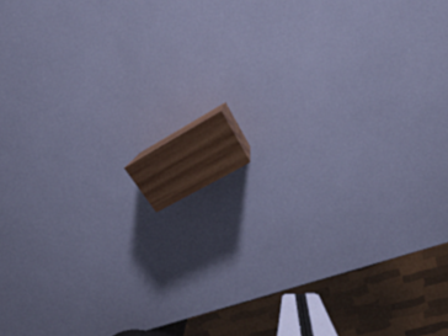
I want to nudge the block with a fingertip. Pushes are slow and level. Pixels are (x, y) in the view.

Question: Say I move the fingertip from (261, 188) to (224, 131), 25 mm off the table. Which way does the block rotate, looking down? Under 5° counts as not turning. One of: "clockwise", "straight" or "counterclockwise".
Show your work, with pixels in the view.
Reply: In the view, it goes mostly up.
The center of mass is at (191, 156).
The push's line passes right of the center of mass.
Pushing up, right of the center of mass, turns it counterclockwise.
Answer: counterclockwise
